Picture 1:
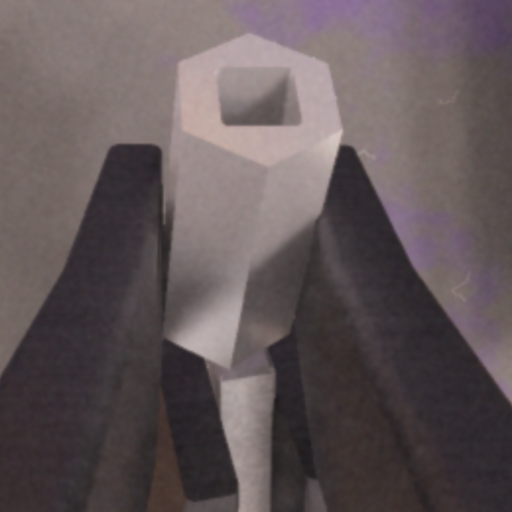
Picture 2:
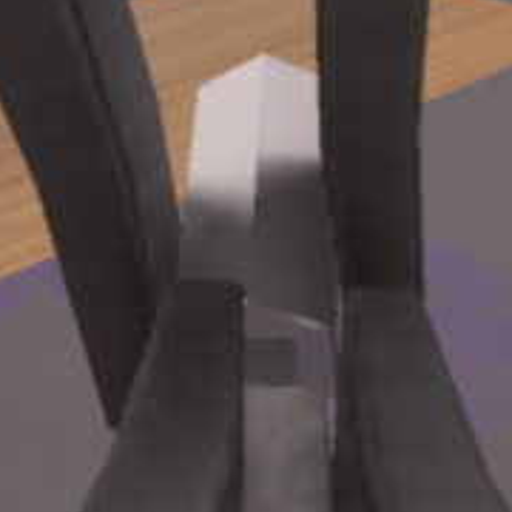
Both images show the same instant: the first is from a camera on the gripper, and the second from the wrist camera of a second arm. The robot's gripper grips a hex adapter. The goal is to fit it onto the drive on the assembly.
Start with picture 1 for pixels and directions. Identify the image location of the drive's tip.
[240, 351]

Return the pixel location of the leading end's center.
[223, 303]

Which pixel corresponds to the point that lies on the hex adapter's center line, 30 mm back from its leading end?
[254, 115]

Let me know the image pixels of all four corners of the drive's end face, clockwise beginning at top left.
[211, 338], [257, 330], [270, 365], [221, 373]

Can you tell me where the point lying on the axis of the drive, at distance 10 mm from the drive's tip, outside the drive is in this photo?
[240, 280]

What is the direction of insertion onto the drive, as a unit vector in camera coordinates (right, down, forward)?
[0.01, 0.90, 0.44]

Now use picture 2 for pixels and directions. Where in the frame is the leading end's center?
[255, 367]

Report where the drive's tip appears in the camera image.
[281, 418]

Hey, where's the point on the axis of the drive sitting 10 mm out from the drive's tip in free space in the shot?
[278, 350]

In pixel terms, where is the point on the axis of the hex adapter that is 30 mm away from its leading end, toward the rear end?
[268, 131]

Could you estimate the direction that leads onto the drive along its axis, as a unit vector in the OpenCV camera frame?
[0.00, 0.33, -0.95]

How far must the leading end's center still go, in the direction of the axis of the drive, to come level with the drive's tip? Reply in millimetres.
7.2 mm

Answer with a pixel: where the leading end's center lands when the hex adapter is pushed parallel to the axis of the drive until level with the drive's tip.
[256, 417]

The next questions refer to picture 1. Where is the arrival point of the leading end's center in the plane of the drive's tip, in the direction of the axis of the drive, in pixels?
[223, 354]

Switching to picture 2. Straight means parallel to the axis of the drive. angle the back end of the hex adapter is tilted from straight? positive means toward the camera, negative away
+17°

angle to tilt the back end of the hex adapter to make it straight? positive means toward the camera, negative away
-17°

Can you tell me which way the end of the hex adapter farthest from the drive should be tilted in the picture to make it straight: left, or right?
Left

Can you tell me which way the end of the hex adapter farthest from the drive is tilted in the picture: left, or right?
Right

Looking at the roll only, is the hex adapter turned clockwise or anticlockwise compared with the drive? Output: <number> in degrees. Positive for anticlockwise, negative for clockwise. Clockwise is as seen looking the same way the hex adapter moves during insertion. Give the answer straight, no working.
-7
